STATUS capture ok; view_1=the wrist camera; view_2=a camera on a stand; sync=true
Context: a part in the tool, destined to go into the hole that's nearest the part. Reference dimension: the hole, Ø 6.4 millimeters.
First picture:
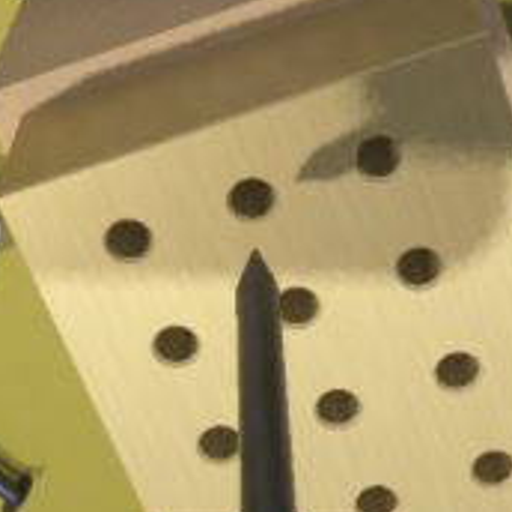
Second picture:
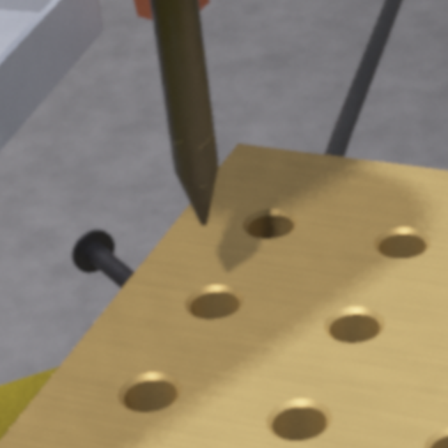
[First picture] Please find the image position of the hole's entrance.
(252, 200)

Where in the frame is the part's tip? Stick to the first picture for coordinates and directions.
(255, 250)

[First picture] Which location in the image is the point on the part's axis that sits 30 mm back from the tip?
(264, 423)

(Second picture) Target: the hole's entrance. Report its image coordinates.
(214, 301)

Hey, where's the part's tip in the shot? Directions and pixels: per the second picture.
(204, 224)

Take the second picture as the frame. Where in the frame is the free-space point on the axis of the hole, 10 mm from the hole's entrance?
(205, 236)

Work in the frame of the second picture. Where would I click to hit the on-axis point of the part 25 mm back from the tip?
(179, 40)

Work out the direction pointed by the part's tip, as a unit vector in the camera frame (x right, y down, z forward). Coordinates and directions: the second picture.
[0.05, 0.82, 0.57]

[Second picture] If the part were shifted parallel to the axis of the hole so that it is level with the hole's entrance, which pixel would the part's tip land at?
(214, 301)

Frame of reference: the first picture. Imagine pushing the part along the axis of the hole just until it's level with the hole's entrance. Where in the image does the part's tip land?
(252, 200)

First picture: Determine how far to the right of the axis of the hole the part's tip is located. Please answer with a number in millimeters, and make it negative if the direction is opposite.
0.0

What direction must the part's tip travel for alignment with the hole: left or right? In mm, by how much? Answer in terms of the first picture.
0.0 mm

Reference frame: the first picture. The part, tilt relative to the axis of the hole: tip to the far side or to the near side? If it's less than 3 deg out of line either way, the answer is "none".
none

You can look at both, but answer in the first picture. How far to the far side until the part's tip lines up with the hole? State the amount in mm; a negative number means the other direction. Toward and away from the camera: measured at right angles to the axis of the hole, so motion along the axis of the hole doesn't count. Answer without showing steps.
0.0
